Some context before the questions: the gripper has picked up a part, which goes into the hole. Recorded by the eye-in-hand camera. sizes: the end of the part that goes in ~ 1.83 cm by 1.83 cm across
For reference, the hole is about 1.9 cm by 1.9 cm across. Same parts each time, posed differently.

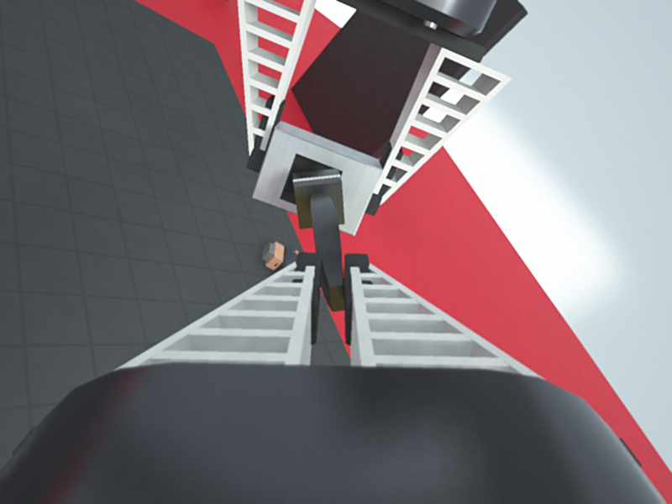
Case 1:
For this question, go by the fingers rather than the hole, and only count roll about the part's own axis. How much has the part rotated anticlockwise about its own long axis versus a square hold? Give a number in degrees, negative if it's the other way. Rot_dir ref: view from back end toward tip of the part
5

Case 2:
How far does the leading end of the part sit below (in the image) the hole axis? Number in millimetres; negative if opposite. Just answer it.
1.1
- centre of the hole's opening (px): (311, 185)
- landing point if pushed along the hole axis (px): (317, 187)

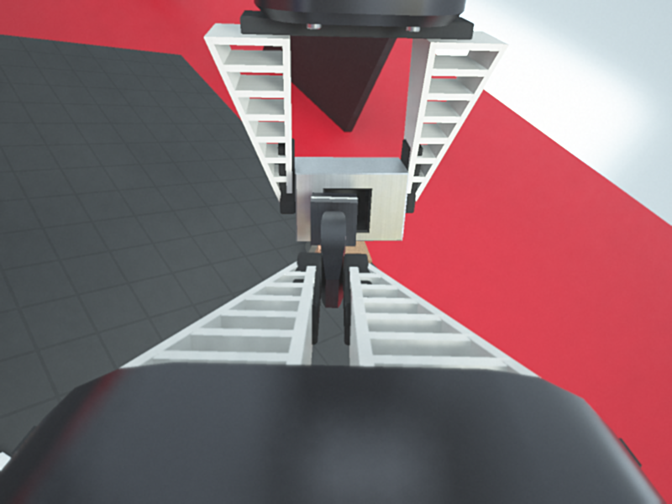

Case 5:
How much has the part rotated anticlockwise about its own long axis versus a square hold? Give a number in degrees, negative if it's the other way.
0

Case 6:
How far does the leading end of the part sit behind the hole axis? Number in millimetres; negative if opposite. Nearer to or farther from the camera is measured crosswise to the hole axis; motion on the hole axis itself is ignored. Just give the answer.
-1.8
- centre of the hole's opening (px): (346, 211)
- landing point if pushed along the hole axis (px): (333, 210)

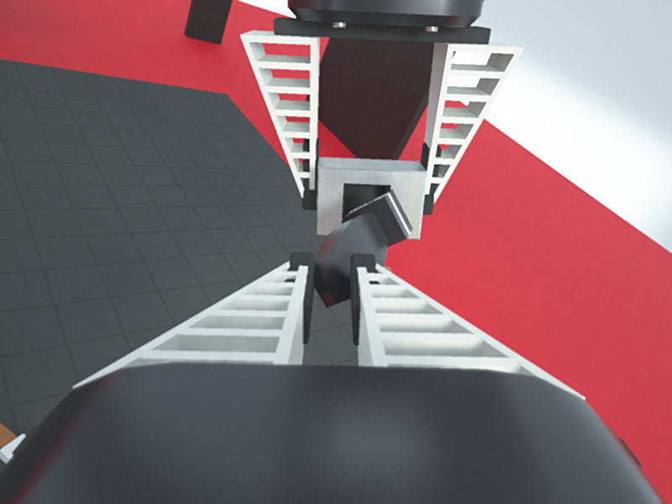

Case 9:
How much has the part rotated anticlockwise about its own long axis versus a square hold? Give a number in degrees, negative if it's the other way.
32
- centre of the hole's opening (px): (365, 207)
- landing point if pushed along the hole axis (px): (380, 206)

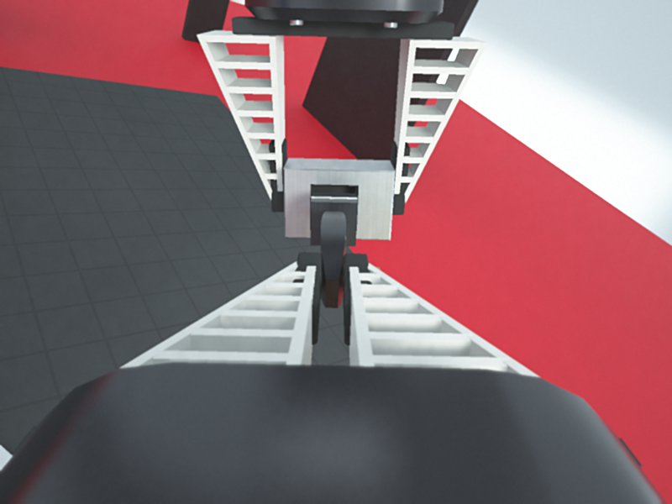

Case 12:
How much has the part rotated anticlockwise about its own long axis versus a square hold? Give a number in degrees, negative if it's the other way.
0

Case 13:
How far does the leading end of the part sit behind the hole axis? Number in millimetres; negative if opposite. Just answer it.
0.0
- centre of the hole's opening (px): (334, 208)
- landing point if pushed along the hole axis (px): (334, 208)

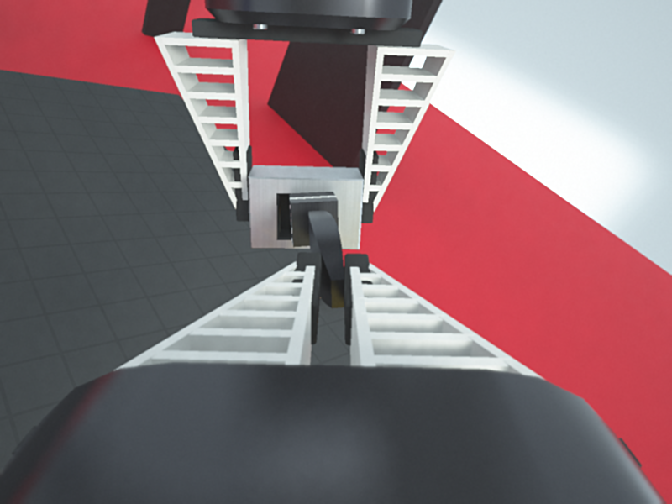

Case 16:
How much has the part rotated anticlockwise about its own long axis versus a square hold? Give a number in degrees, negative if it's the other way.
2

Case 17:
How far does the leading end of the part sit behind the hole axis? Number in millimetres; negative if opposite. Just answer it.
-2.5
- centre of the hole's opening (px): (301, 217)
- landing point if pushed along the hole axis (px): (311, 211)

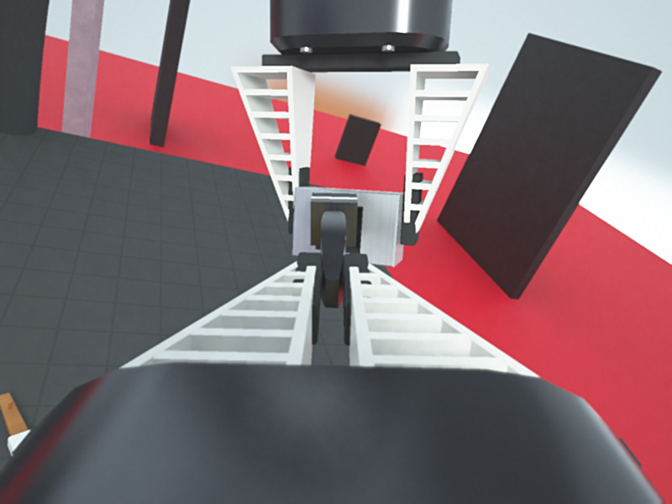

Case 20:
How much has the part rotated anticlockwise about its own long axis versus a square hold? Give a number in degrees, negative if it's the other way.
0

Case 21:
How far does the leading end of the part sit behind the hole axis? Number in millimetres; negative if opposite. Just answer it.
-2.2
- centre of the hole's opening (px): (338, 228)
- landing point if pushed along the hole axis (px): (339, 212)

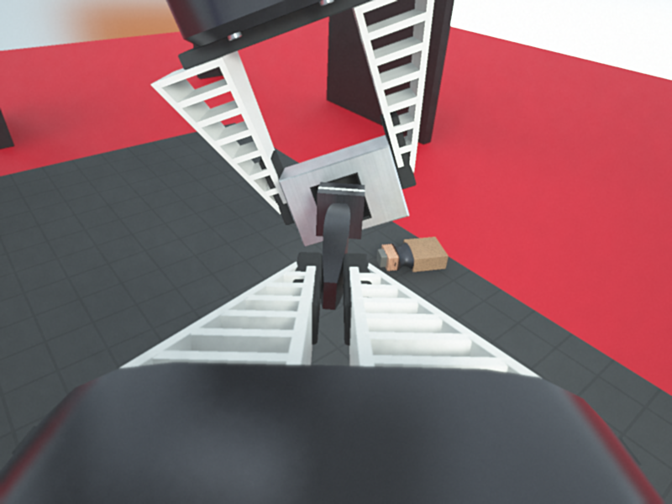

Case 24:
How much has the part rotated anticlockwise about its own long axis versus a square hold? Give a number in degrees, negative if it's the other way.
-2

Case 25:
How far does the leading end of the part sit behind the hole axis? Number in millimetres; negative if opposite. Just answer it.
0.0
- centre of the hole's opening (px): (341, 202)
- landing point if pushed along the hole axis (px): (341, 202)

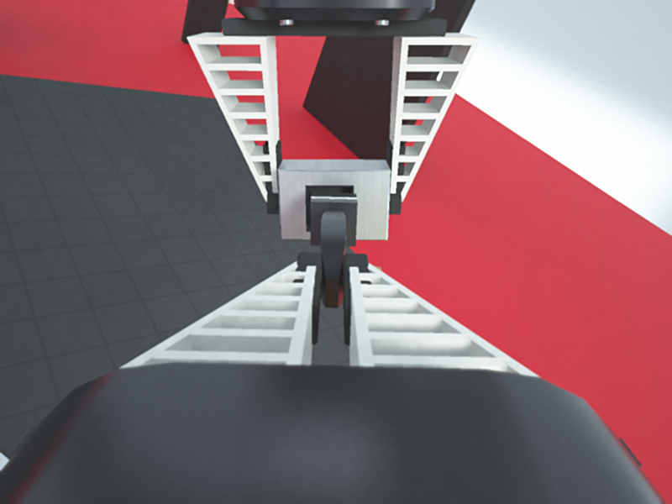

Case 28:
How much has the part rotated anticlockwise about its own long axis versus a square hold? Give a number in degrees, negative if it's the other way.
0

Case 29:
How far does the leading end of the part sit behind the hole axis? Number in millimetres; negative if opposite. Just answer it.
0.1
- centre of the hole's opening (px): (329, 208)
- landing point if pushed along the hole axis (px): (333, 209)
